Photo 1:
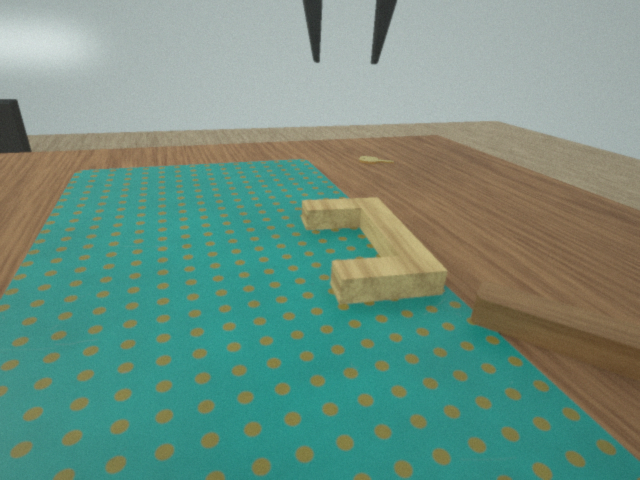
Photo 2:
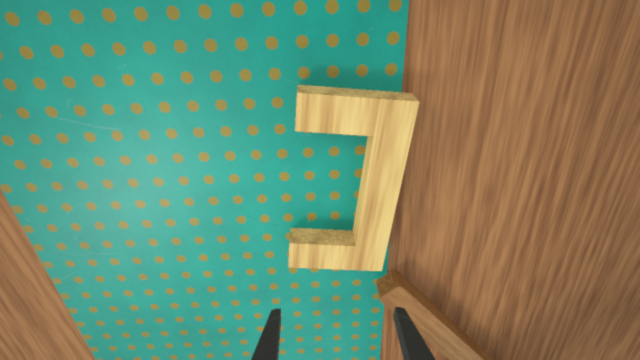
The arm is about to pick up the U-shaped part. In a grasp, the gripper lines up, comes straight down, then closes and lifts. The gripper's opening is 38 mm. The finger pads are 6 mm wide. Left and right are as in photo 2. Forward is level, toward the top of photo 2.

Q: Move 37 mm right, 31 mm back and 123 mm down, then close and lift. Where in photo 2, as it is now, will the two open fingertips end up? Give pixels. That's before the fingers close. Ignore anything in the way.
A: (350, 195) and (405, 195)

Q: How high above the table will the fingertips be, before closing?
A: 8 mm

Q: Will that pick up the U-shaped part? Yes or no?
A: Yes
